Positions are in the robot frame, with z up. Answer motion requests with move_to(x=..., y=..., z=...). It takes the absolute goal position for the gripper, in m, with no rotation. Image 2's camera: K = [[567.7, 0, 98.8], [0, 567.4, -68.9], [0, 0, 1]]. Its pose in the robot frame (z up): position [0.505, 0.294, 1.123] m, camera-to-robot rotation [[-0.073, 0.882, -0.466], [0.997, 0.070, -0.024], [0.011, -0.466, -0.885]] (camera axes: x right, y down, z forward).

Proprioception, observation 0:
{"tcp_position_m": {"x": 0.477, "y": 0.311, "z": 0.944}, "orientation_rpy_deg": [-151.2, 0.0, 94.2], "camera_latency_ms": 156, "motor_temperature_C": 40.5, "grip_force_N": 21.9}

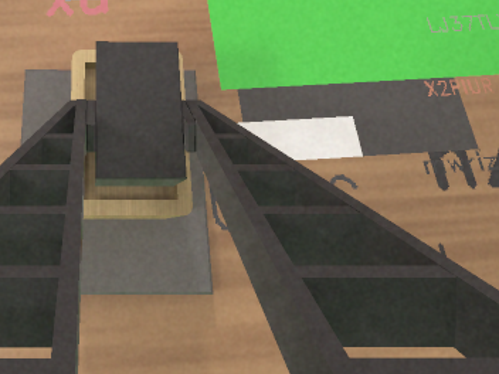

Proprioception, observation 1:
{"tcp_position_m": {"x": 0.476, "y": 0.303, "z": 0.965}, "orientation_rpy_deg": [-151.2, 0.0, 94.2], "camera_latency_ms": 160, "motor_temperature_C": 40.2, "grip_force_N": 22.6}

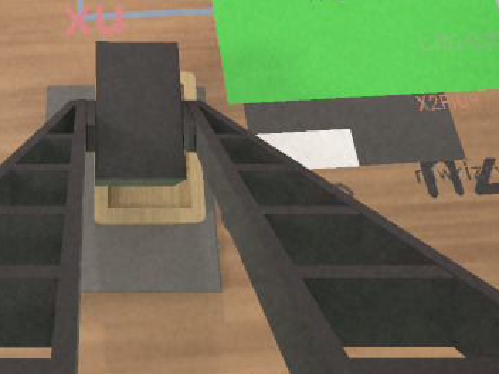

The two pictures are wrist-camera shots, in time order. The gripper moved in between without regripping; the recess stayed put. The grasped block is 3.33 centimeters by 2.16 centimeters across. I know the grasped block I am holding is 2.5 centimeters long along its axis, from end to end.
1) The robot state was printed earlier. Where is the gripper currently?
{"x": 0.476, "y": 0.303, "z": 0.965}

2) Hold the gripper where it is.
move_to(x=0.476, y=0.303, z=0.965)
